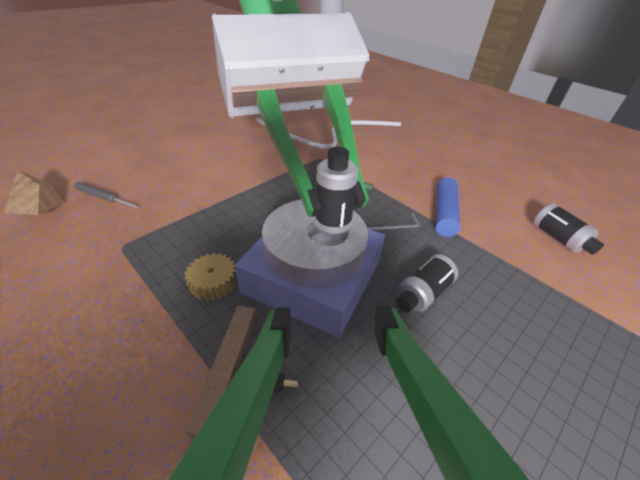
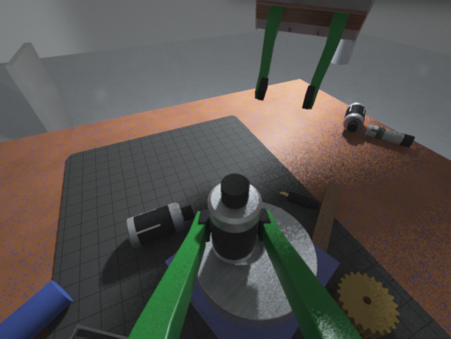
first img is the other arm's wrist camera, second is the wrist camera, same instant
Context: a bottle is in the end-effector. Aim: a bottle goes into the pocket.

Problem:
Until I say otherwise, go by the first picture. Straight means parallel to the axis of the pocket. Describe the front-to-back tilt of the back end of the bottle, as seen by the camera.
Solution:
Leaning away from the camera
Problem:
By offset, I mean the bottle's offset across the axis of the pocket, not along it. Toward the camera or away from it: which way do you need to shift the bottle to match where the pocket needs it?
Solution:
Toward
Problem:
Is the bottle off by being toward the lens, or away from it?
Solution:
Away from the lens, 5.7 mm.
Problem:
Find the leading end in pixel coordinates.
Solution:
[333, 223]
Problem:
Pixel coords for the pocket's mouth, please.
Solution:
[327, 231]
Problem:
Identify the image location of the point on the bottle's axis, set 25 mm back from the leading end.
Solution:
[335, 199]
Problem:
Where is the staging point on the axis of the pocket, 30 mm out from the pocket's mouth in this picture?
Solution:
[330, 202]
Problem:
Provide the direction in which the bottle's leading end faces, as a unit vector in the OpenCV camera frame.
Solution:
[-0.04, 0.74, 0.67]
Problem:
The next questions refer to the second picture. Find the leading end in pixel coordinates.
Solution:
[233, 243]
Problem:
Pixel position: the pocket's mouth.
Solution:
[241, 242]
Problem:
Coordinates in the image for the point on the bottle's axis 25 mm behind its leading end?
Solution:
[233, 225]
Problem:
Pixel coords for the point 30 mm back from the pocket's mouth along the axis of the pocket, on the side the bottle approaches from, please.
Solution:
[242, 219]
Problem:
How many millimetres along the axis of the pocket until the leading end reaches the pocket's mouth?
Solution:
4.1 mm
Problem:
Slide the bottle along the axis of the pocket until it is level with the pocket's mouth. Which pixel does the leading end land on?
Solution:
[233, 246]
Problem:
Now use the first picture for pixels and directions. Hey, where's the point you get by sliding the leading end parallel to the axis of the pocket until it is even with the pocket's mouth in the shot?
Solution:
[332, 227]
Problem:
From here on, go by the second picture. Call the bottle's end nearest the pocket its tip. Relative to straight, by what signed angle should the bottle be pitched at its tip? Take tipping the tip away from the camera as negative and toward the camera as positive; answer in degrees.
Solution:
+1.7°
